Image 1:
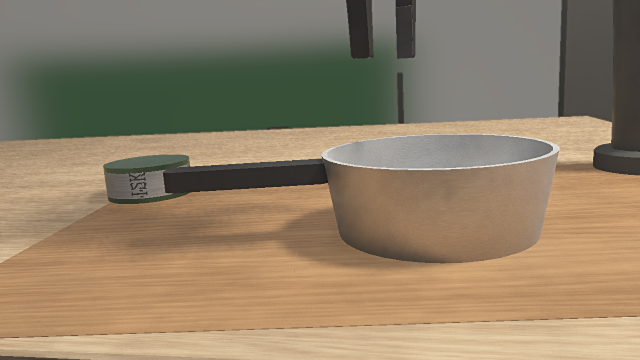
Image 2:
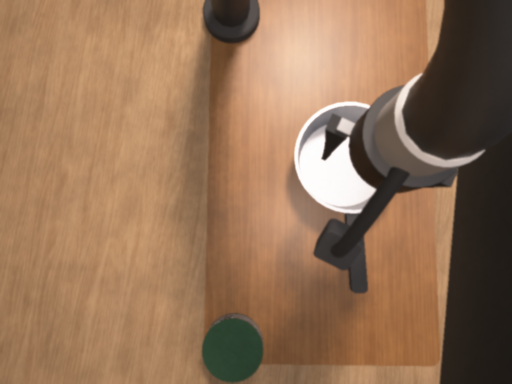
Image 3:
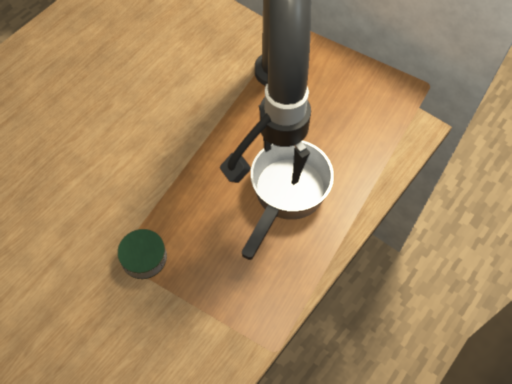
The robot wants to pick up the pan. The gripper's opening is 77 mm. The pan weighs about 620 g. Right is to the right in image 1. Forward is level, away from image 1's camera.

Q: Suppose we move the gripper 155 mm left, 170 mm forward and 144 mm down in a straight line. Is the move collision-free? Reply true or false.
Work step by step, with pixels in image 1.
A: Path of the gripper's tip: [386, 58] to [226, 210]
Height above the table: 119 mm to -25 mm
After 225 mm, a finger hits the table at [262, 184].
Answer: false
